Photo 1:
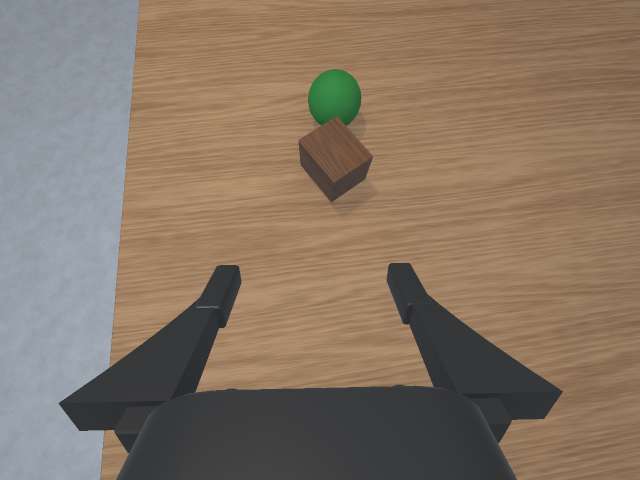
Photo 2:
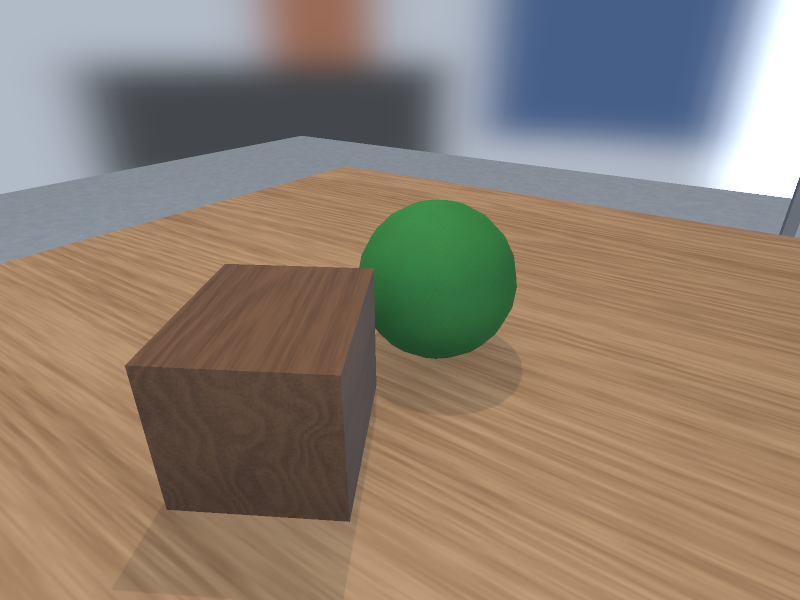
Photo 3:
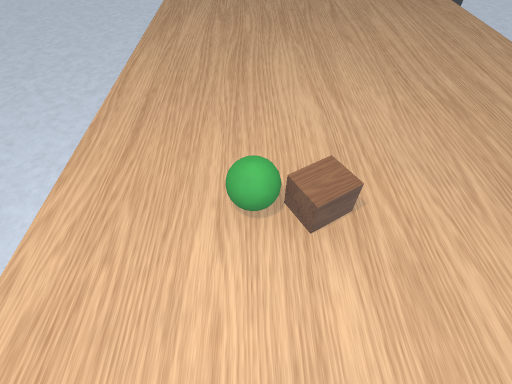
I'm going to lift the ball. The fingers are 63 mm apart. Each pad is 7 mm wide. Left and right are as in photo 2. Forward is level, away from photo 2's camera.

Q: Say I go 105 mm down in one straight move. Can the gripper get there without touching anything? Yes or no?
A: Yes
